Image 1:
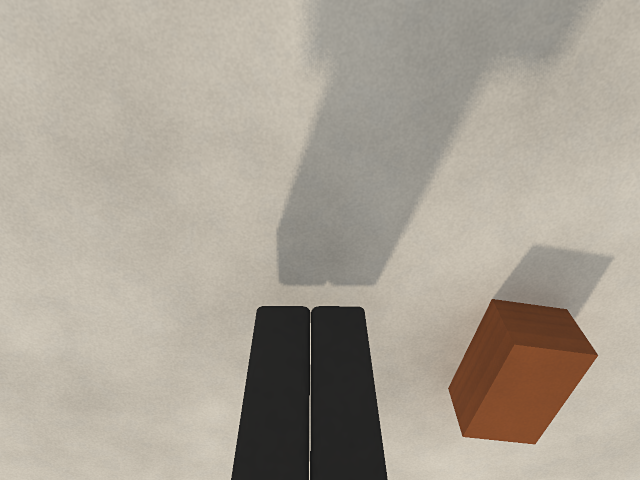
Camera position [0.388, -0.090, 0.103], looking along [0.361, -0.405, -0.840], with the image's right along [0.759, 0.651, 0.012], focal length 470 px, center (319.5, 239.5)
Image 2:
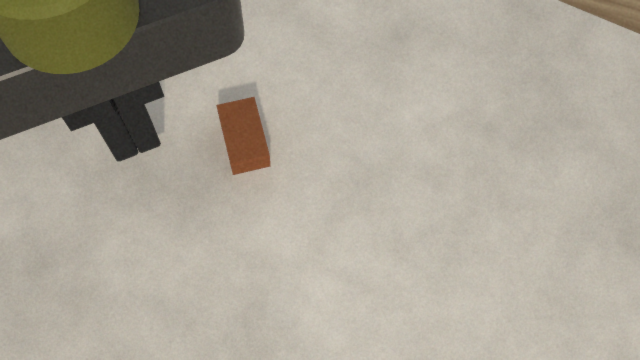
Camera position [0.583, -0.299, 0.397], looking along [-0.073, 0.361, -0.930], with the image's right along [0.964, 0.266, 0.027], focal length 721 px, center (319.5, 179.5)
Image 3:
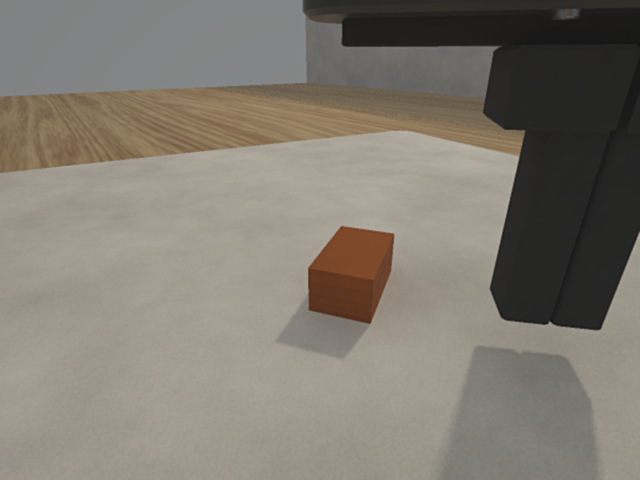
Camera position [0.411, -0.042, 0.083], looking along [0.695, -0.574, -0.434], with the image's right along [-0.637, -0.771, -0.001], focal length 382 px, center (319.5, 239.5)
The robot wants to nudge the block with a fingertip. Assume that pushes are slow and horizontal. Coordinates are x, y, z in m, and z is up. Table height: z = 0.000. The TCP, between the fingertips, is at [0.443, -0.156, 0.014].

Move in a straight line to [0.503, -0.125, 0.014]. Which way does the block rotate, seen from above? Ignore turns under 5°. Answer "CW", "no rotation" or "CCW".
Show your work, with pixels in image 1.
The push goes from [310, 333] to [549, 372].
In image 1, it goes mostly right.
The center of mass is at [514, 373]. Projected to the push's height, it's at [520, 386].
The push's line passes above the center of mass.
Pushing right, above the center of mass, turns it clockwise.
Answer: CW

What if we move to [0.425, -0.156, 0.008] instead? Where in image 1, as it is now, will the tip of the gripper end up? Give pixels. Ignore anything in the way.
[258, 284]
